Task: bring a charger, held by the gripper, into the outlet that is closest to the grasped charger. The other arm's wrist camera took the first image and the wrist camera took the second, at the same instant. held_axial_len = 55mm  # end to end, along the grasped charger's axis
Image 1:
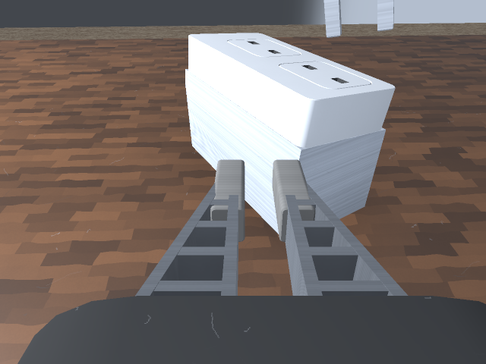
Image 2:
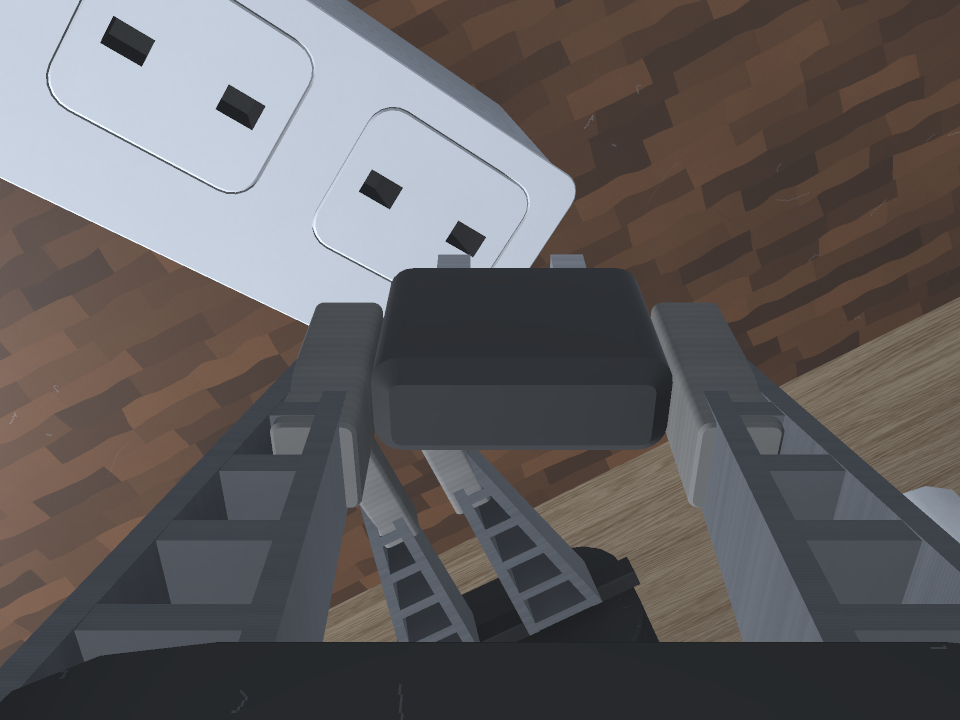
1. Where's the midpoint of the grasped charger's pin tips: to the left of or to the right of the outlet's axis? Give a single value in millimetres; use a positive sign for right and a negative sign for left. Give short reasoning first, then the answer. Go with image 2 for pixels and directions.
Leading end at [510, 262], outlet at [424, 215]
Gap along the axis ≈ 21.7 mm
Pushed straight in, it lands at [479, 230]
Its miss has a component of 54.5 px right
Scale that way ≈ 4.49 px/mm
Offset = 54.5 / 4.49 = 12.1 mm
Final answer: 12.1

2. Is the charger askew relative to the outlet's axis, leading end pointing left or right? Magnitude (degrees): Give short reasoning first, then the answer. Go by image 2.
Leading end at [510, 262]
50 mm back along its center line: [520, 397]
If it were straight, that would be at [616, 371]
The difference has a component of 90.3 px left
At about 6.38 px/mm, that's 90.3 / 6.38 = 14.2 mm
Its rear end leans asin(14.2 / 50) = 16° that way, so its leading end points right
Final answer: Right, 16°

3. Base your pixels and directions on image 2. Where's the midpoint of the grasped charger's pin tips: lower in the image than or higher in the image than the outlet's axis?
Lower

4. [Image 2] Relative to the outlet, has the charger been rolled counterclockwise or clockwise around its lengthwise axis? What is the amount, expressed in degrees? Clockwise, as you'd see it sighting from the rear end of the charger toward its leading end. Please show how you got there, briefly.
Across its leading end, its midline runs from [438, 262] to [581, 262]
Matched to the outlet, that would run from [450, 224] to [567, 299]
So it's rolled about 35° counterclockwise
Final answer: Counterclockwise, 35°

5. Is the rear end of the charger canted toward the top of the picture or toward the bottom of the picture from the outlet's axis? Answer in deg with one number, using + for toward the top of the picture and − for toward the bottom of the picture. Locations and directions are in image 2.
-4

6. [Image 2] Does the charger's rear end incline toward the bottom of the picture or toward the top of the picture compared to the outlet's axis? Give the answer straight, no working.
Down

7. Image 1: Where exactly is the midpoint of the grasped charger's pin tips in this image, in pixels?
[359, 33]

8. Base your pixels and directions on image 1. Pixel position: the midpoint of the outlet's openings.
[324, 73]

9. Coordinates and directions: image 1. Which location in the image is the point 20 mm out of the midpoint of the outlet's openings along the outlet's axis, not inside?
[333, 31]

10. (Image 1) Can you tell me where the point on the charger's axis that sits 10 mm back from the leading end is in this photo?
[358, 8]

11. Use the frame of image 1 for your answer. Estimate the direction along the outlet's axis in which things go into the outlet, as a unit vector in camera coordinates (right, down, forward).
[-0.10, 0.83, 0.55]

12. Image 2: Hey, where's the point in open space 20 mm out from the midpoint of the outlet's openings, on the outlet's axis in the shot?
[448, 243]

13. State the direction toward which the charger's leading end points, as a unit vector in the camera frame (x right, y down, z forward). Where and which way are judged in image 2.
[0.00, -0.50, 0.87]

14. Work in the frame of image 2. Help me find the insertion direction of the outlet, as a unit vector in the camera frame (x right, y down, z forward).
[-0.28, -0.42, 0.86]

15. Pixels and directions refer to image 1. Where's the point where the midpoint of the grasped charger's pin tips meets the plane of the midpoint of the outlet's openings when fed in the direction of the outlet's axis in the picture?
[346, 81]

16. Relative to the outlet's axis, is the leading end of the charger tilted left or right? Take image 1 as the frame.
Right

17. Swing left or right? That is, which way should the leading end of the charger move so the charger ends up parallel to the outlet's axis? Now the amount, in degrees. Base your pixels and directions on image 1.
Left, 17°
